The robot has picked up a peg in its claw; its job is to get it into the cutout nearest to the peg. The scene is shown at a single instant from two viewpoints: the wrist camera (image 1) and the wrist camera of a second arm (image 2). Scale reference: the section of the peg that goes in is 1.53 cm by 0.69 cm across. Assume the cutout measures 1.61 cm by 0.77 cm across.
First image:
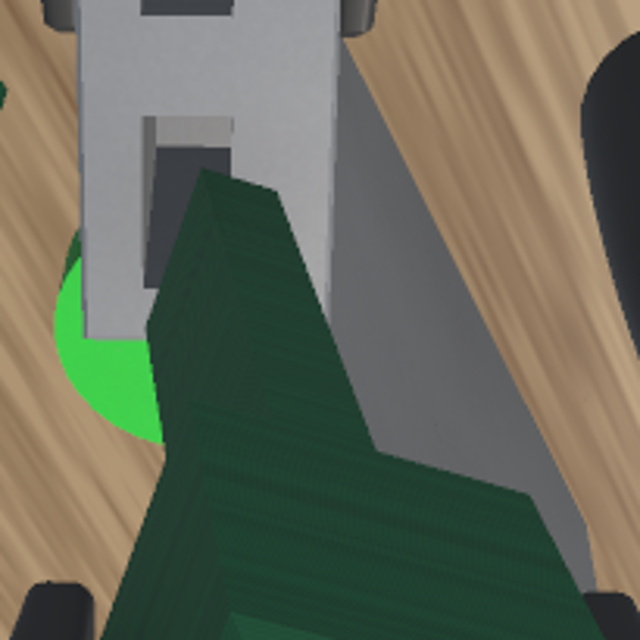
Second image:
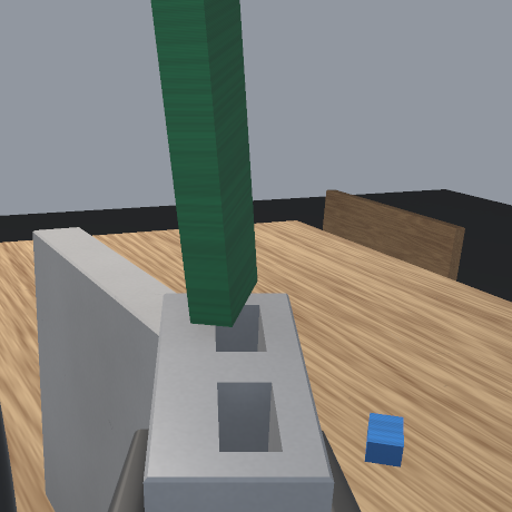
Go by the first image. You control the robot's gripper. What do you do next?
Tilt the peg's tail end 5° to the left and 4° away from the viewer, pivoting on its tip. Turn it 19° anticlockwise, as seen from its tail end. Shift the peg 2.3 mm to the left and 4.0 mm toward the viewer. Then push it straight in.
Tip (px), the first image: (210, 259)
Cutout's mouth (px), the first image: (186, 204)
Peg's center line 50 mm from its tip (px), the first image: (277, 518)
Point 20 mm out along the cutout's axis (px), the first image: (181, 299)
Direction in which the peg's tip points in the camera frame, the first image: [-0.11, -0.39, 0.92]
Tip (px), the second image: (225, 301)
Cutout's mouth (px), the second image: (239, 326)
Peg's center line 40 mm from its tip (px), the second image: (202, 45)
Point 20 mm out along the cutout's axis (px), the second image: (242, 207)
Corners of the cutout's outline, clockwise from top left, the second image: (214, 305), (259, 305), (266, 351), (215, 351)
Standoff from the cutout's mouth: 2.7 mm
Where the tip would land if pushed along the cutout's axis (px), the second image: (225, 315)
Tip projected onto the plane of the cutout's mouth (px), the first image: (210, 247)
